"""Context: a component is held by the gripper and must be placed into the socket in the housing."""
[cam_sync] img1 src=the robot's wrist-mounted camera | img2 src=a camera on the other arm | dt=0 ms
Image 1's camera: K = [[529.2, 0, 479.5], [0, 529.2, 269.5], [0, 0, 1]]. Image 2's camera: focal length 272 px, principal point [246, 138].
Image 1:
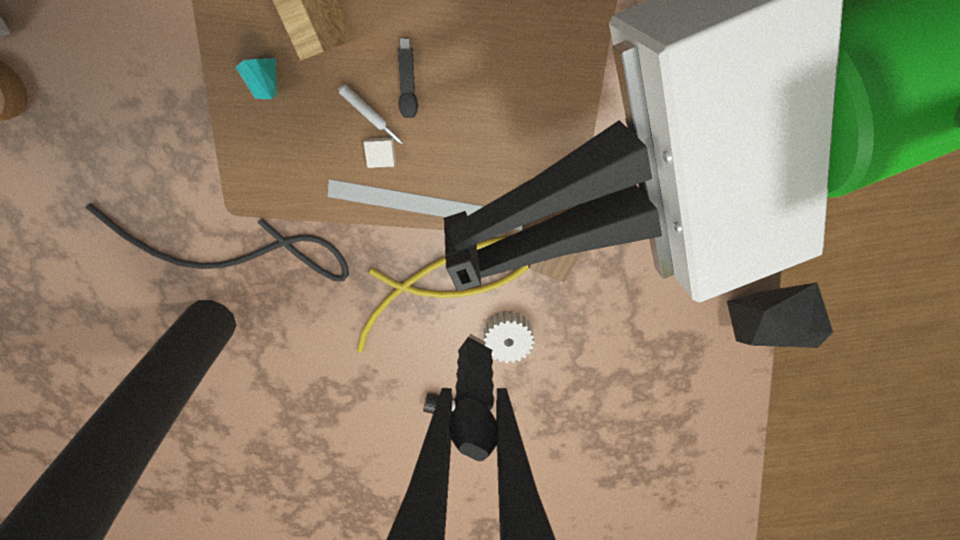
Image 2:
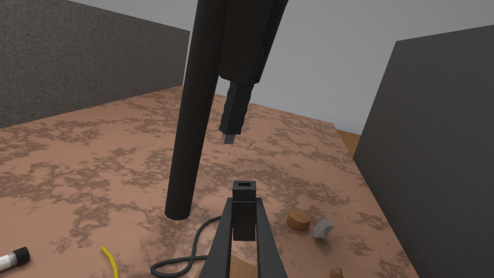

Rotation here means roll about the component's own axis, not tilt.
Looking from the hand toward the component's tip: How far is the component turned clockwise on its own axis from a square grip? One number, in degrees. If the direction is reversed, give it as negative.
32
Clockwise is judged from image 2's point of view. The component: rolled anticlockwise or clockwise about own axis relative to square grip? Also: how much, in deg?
Clockwise, 32 deg
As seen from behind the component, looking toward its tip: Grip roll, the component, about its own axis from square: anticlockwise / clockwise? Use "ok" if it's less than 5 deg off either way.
Clockwise
